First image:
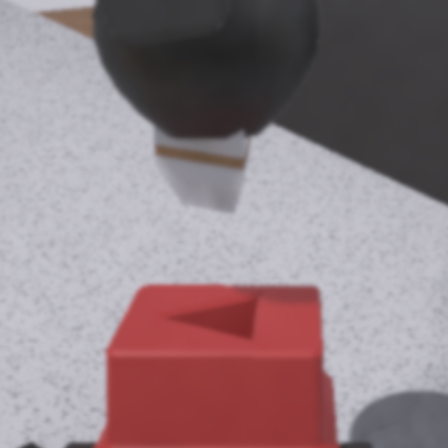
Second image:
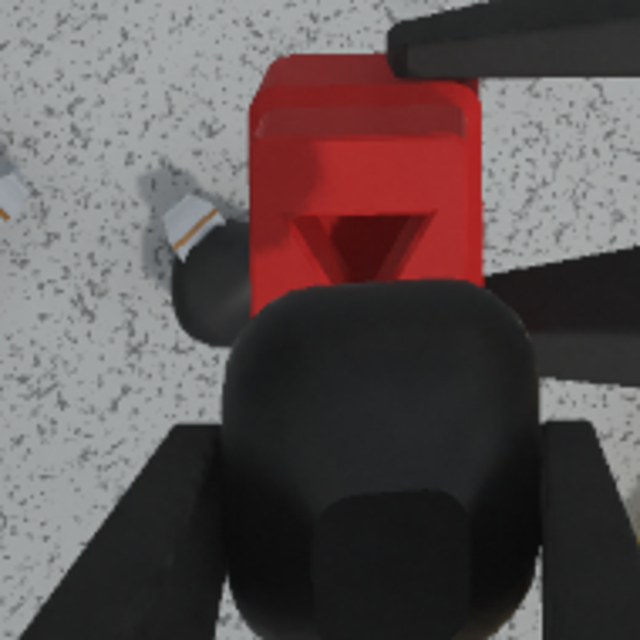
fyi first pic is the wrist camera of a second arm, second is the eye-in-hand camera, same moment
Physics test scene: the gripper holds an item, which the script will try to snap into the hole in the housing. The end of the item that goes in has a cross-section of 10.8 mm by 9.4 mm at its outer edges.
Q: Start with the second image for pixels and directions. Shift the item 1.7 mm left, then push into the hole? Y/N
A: No. Tilt the item's tail end 5 deg left, pivoting on its tip. Then make that move, and guide it straight in.
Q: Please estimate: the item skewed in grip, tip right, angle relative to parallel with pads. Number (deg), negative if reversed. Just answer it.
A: -7
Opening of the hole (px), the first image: (222, 314)
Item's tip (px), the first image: (218, 203)
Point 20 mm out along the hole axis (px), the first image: (221, 123)
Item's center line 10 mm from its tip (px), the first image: (215, 107)
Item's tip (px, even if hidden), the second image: (371, 320)
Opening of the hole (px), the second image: (359, 256)
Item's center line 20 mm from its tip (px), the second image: (383, 467)
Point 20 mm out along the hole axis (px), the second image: (341, 368)
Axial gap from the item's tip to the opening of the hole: 12.1 mm
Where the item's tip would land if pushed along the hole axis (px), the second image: (379, 258)
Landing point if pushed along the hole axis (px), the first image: (219, 320)
